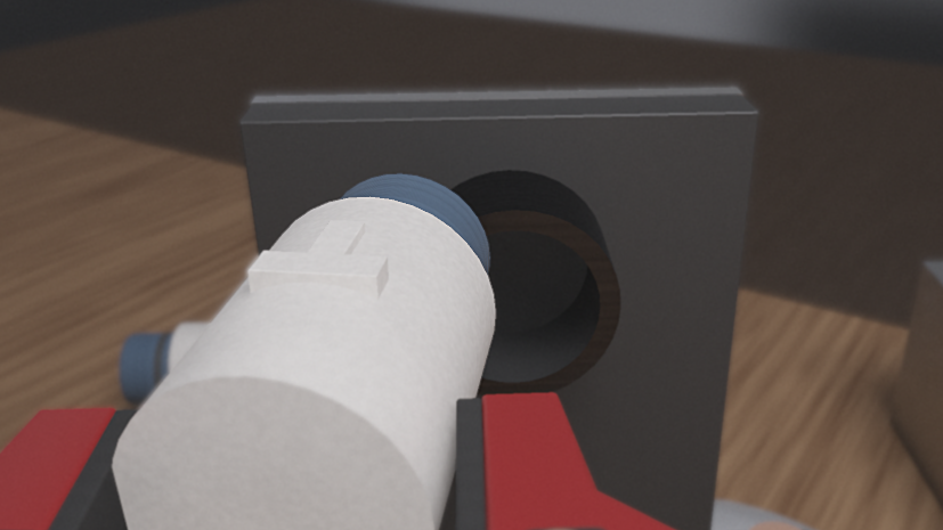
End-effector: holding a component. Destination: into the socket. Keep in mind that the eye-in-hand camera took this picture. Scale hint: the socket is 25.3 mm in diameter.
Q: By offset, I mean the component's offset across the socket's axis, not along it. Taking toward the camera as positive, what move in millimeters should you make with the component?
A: -13.6 mm
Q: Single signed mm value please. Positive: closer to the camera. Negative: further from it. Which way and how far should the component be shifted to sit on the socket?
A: -13.6
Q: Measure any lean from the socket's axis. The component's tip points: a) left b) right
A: b
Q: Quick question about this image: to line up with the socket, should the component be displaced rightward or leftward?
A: It should be displaced rightward.
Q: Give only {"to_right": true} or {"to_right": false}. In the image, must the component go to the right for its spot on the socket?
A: {"to_right": true}
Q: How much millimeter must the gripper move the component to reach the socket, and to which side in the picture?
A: 14.8 mm to the right
